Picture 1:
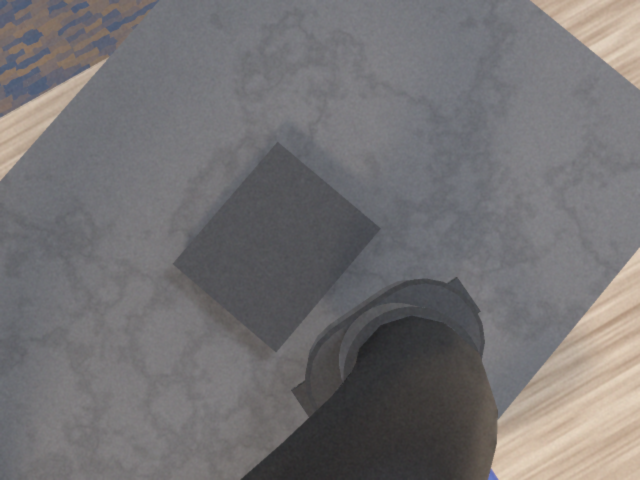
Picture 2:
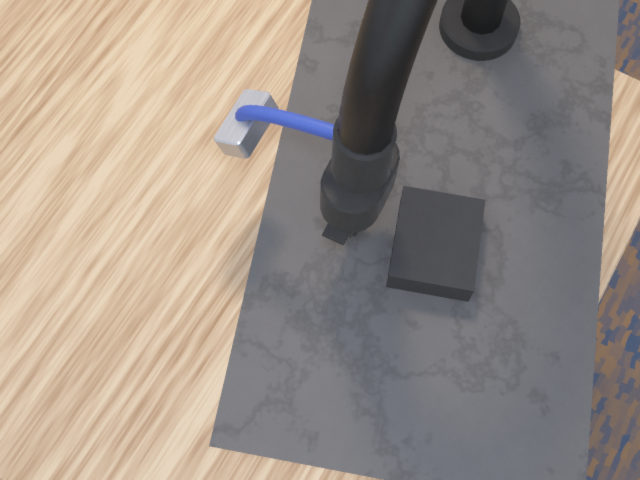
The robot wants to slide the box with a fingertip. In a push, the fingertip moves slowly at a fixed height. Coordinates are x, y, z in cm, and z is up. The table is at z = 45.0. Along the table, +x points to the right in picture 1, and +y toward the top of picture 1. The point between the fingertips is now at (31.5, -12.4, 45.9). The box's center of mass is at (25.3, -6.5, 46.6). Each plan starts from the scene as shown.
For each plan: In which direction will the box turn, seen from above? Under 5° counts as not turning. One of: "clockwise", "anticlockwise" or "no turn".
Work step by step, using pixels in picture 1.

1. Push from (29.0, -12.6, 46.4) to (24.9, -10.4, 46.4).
Center of mass: (278, 247)
Path: (335, 343) to (272, 308)
Looking along the push, its line passes 3.6 cm left of the center of mass.
Pushing on the left turns it clockwise.
Answer: clockwise

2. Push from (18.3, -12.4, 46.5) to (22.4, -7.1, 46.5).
Center of mass: (278, 247)
Path: (167, 341) to (233, 256)
Looking along the push, its line passes 1.9 cm left of the center of mass.
Pushing on the left turns it clockwise.
Answer: clockwise

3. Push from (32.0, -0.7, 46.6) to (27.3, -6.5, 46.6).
Center of mass: (278, 247)
Path: (381, 158) to (308, 247)
Looking along the push, its line passes 1.5 cm left of the center of mass.
Pushing on the left turns it clockwise.
Answer: clockwise

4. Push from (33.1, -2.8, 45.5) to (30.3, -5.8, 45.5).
Center of mass: (278, 247)
Path: (398, 192) to (354, 239)
Looking along the push, its line passes 3.2 cm left of the center of mass.
Pushing on the left turns it clockwise.
Answer: clockwise

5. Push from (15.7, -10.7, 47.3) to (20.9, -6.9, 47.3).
Center of mass: (278, 247)
Path: (124, 314) to (207, 253)
Looking along the push, its line passes 2.3 cm left of the center of mass.
Pushing on the left turns it clockwise.
Answer: clockwise

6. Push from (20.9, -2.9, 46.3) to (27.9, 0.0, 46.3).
Center of mass: (278, 247)
Path: (209, 192) to (318, 148)
Looking along the push, its line passes 5.0 cm left of the center of mass.
Pushing on the left turns it clockwise.
Answer: clockwise
